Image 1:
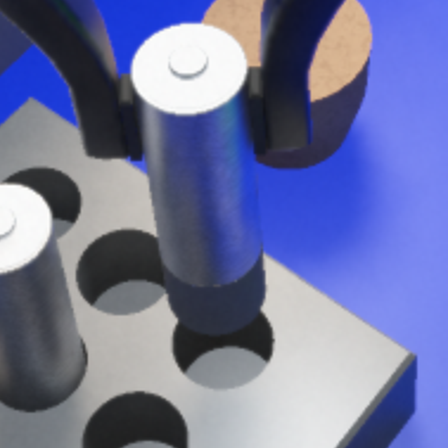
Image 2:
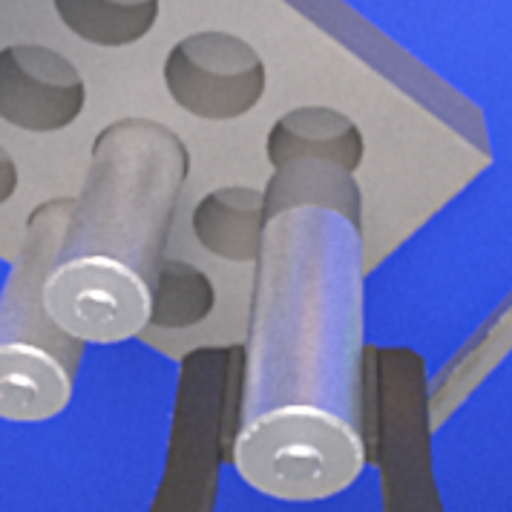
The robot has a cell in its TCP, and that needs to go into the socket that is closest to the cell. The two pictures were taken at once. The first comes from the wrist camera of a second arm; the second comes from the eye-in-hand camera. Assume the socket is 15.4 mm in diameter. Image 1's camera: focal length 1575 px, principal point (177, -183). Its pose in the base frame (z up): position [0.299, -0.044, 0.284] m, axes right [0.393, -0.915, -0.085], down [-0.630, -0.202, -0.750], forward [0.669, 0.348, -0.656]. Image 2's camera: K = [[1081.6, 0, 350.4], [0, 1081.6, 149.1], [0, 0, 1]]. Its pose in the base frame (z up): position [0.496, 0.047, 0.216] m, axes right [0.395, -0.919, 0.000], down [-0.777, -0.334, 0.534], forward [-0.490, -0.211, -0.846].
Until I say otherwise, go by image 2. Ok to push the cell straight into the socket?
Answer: Yes. It's lined up and straight, so push it straight in.
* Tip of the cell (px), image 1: (216, 291)
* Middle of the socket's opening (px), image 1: (222, 341)
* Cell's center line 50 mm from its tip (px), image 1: (188, 66)
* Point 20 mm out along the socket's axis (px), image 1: (213, 266)
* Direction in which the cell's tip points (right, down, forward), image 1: [0.08, 0.75, 0.66]
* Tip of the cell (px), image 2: (312, 196)
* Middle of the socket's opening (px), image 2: (315, 147)
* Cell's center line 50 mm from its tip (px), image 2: (298, 458)
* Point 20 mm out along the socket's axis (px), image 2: (311, 222)
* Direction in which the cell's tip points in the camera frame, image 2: [0.00, -0.53, 0.85]
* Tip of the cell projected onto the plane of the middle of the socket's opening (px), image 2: (315, 147)
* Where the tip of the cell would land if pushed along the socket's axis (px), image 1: (222, 341)

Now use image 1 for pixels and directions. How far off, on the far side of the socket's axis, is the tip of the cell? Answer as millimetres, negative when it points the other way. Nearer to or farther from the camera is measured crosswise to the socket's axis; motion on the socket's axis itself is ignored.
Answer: 0.0
